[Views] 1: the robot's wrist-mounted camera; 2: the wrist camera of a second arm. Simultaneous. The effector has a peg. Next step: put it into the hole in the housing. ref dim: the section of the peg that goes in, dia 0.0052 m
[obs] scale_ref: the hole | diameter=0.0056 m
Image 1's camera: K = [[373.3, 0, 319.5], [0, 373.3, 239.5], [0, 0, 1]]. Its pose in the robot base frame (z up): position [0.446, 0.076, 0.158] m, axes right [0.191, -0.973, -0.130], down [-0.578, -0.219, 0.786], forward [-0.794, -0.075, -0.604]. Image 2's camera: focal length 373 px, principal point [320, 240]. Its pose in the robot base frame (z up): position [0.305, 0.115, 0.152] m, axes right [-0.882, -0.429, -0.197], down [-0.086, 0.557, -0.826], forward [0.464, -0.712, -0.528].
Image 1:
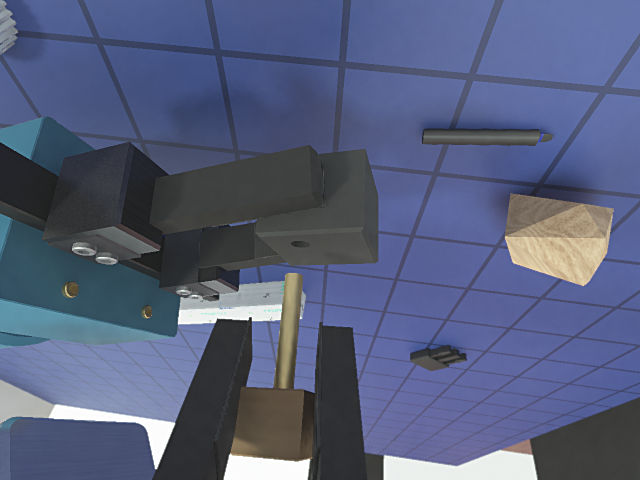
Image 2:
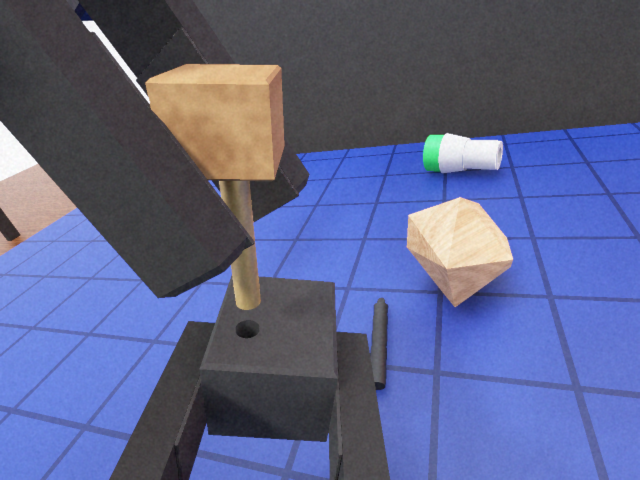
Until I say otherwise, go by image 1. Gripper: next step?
Swing the peg's back end 5° further from the camera, pivoting on its tip. Move the peg 0.9 mm to the right and 0.9 mm nearer to the camera. Then guide it straight in.
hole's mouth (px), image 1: [300, 244]
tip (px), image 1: [294, 276]
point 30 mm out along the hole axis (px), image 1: [291, 349]
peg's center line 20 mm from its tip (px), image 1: [287, 347]
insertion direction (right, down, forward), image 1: [0.06, -0.93, 0.37]
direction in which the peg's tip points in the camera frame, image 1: [0.06, -0.90, 0.44]
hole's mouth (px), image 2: [247, 328]
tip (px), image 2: [248, 301]
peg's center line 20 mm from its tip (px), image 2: [238, 218]
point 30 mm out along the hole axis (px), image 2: [244, 214]
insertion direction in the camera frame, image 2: [-0.09, 0.84, 0.54]
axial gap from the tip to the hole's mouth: 9.5 mm
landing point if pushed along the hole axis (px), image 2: [249, 332]
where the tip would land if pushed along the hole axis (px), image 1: [297, 245]

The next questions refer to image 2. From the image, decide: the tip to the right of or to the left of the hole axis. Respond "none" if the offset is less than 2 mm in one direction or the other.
none
